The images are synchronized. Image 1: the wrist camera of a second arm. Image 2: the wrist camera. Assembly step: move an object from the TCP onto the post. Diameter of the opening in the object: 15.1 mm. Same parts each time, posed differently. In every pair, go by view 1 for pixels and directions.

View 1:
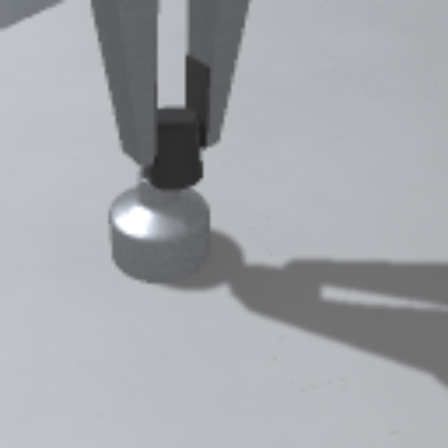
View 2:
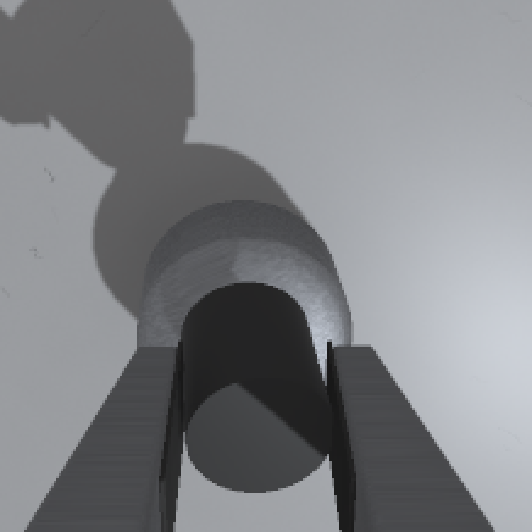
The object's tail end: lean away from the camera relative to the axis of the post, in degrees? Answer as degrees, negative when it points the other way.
4.8
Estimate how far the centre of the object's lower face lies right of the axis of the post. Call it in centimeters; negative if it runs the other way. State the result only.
0.67
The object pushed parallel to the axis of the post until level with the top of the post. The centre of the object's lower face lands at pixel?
[176, 186]

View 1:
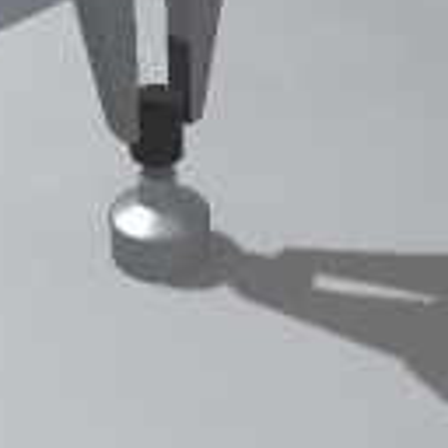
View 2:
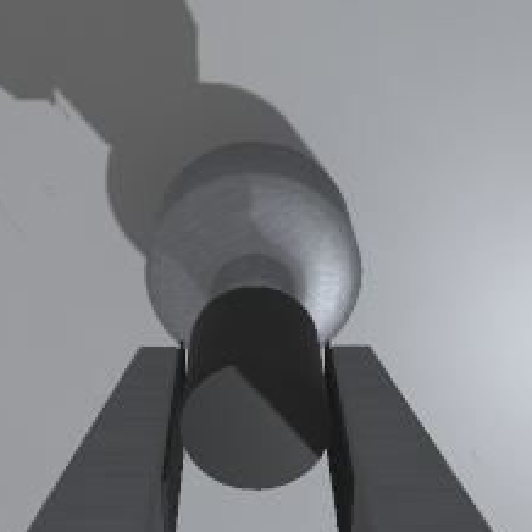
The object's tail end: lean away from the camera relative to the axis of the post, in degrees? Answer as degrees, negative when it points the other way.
-0.2
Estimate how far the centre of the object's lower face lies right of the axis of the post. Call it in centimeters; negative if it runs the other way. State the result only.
0.02
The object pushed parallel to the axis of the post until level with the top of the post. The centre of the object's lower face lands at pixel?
[158, 172]

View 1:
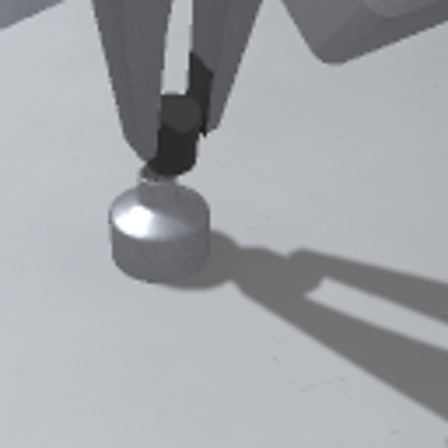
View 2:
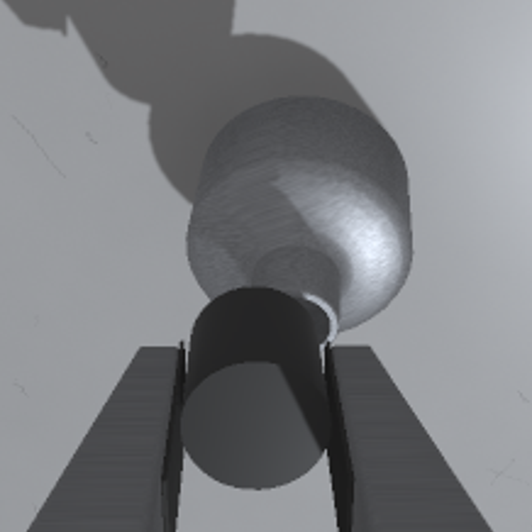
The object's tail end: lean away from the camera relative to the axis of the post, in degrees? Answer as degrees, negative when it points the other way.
-16.7
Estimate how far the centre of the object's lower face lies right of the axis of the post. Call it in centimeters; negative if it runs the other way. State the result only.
0.48
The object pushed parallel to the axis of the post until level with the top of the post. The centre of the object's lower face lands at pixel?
[170, 167]

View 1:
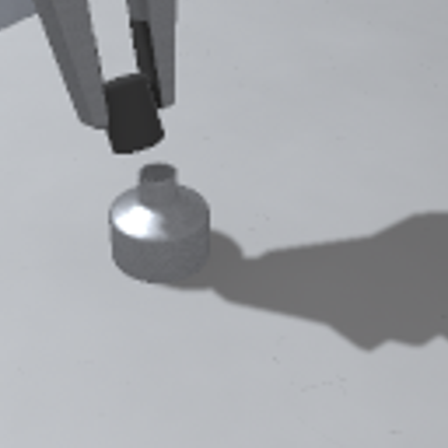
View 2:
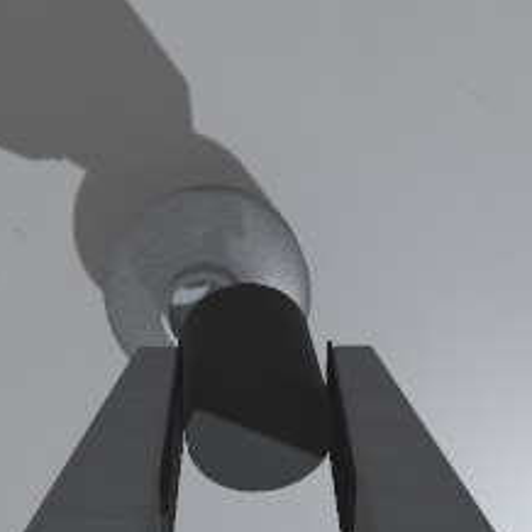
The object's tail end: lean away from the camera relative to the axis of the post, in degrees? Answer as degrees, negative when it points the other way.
14.1
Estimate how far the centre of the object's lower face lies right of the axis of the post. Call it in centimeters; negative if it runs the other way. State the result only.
-0.60
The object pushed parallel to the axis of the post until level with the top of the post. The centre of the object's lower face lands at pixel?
[140, 177]

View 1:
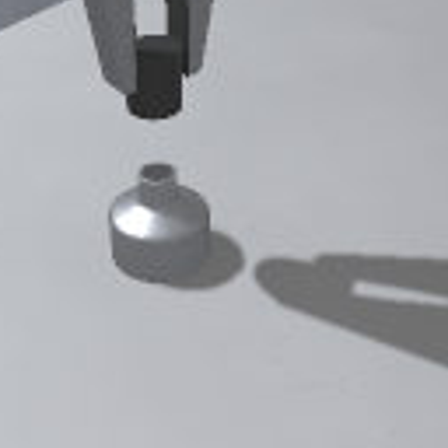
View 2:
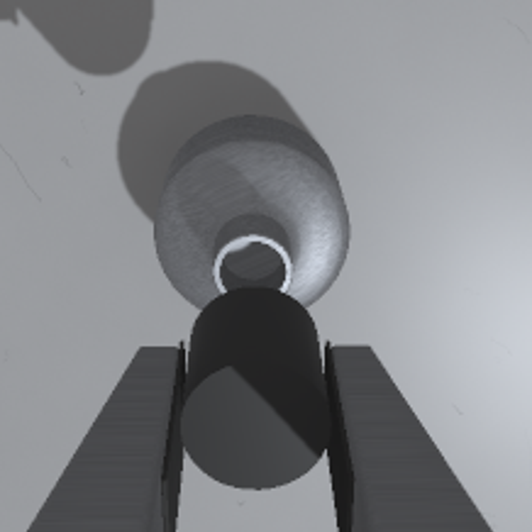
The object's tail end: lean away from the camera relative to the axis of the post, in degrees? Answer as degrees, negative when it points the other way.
0.0
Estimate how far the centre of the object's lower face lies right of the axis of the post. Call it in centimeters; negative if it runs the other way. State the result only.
0.00
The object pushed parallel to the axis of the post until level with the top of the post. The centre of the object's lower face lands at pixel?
[157, 172]

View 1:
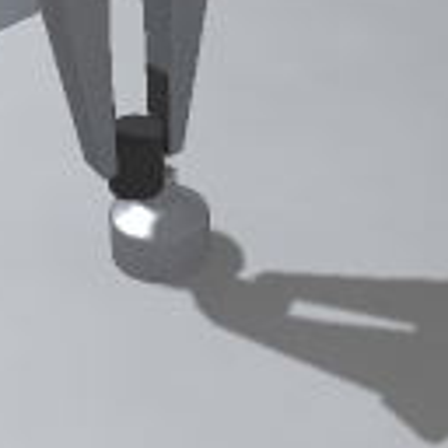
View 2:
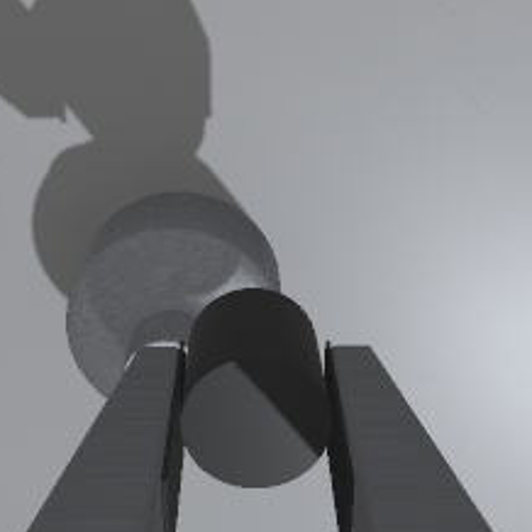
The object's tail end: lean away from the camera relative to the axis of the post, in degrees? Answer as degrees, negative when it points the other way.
-2.2
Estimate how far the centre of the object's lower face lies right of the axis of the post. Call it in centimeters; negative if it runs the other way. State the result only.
-0.74
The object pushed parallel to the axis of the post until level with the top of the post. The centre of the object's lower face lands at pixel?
[137, 195]
